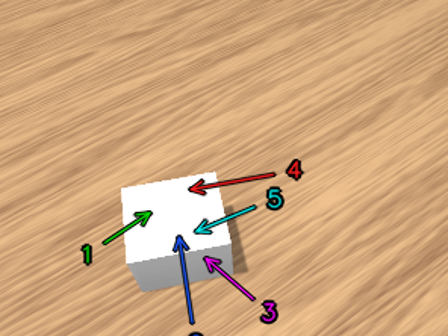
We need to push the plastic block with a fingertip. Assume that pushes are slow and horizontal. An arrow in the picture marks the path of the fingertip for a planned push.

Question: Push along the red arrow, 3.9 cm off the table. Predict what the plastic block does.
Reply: It slides, and turns counterclockwise by about 20° (seen from above).
